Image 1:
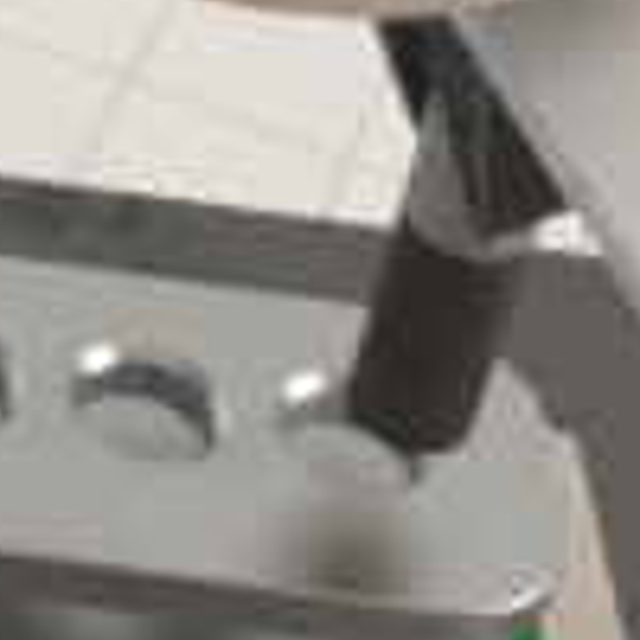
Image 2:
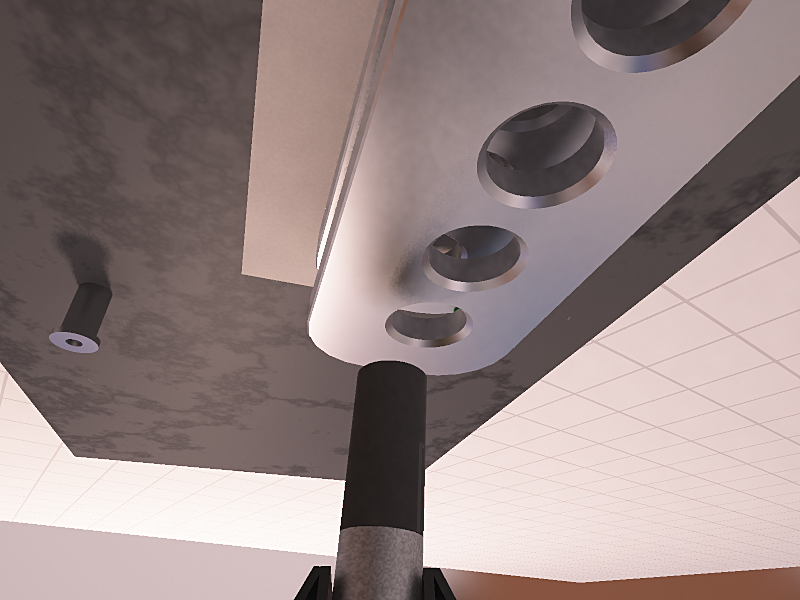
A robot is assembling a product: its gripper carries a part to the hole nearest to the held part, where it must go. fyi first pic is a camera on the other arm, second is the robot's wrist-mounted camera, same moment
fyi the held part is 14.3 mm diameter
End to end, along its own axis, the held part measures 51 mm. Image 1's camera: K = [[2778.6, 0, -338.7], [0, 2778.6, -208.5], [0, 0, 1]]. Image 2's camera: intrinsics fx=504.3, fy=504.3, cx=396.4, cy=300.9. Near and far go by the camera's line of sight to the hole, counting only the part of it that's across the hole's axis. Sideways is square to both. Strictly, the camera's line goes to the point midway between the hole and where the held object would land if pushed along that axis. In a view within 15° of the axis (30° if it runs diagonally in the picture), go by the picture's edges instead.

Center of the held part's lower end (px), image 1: (409, 408)
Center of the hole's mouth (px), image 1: (354, 432)
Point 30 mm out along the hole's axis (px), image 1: (416, 238)
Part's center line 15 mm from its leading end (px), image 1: (438, 314)
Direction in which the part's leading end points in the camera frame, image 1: [-0.06, 0.81, 0.58]
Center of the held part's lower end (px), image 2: (392, 376)
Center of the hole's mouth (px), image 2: (428, 326)
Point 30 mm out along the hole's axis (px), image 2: (432, 466)
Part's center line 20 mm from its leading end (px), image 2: (385, 474)
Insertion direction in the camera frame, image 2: [0.01, -0.83, 0.55]
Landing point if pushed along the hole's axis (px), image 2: (393, 327)
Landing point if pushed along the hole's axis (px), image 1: (384, 482)
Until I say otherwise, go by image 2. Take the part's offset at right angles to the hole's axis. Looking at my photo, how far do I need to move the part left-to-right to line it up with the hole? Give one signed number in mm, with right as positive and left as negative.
+7.8 mm
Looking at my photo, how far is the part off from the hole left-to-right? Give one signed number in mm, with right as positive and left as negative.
-7.8 mm
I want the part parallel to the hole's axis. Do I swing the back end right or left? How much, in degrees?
2.3 deg right
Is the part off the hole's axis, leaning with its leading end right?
Yes
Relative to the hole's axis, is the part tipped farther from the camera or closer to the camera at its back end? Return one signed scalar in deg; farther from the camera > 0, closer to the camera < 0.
-2.7
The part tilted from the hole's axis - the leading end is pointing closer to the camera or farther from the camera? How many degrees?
2.7 deg farther
